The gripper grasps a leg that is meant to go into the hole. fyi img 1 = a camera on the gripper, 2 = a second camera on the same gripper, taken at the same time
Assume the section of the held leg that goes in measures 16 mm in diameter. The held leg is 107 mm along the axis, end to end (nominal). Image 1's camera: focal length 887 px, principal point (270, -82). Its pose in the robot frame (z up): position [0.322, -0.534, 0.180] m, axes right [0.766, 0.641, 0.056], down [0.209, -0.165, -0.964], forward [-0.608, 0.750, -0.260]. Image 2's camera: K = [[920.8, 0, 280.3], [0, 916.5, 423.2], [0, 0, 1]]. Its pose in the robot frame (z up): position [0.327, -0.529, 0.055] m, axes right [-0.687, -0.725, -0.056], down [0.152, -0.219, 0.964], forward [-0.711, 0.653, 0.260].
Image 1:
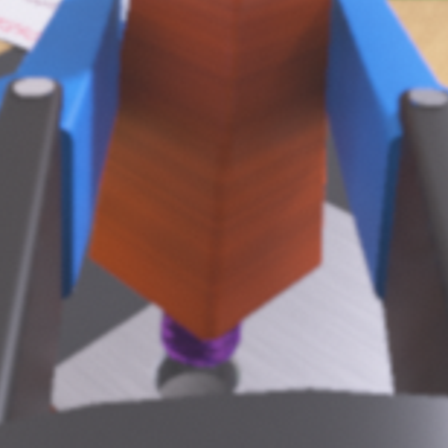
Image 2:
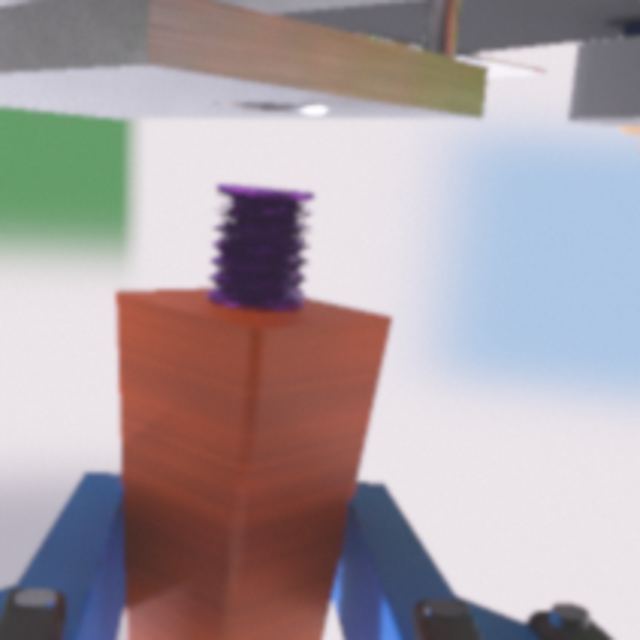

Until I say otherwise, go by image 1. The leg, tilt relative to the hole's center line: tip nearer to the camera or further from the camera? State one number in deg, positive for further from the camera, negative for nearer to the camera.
-1
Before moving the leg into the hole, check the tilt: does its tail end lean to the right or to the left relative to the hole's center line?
right
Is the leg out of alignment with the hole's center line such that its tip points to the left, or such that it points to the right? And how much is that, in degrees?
left, 2 degrees
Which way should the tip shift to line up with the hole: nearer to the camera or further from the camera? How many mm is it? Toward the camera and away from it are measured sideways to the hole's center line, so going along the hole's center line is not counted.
further, 4.4 mm
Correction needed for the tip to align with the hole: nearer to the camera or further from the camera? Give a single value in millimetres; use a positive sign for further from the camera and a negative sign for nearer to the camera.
4.4
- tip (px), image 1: (200, 339)
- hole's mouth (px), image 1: (196, 373)
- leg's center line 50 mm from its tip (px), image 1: (221, 101)
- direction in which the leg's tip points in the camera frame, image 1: [-0.10, 0.96, 0.24]
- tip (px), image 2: (266, 187)
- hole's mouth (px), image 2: (271, 107)
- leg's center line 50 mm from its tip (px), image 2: (238, 495)
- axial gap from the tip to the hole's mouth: 11.9 mm
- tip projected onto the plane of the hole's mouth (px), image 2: (270, 104)
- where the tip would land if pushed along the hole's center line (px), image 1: (197, 390)
